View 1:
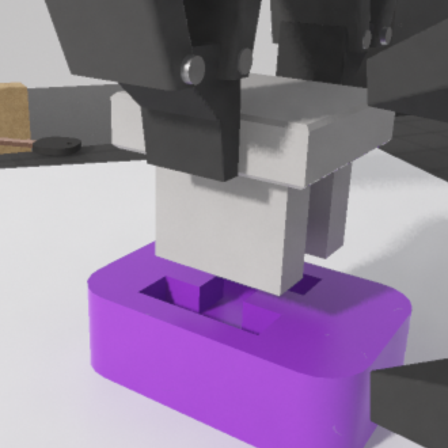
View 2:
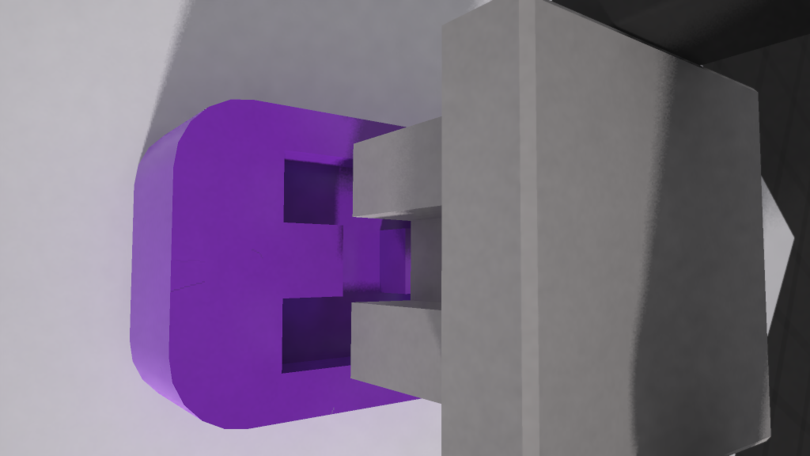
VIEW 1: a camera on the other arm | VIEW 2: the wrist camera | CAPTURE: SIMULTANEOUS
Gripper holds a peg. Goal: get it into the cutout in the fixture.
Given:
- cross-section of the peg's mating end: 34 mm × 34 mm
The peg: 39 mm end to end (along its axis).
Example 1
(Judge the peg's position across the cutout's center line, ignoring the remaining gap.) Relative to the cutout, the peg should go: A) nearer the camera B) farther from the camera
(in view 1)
B
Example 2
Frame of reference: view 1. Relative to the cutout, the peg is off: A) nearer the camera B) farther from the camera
A
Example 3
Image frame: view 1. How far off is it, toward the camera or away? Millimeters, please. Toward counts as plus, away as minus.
+2.6 mm
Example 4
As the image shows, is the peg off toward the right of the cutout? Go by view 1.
Yes
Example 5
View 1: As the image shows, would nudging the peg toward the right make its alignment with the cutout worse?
Yes
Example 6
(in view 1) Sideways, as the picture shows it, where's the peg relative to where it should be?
Too far right
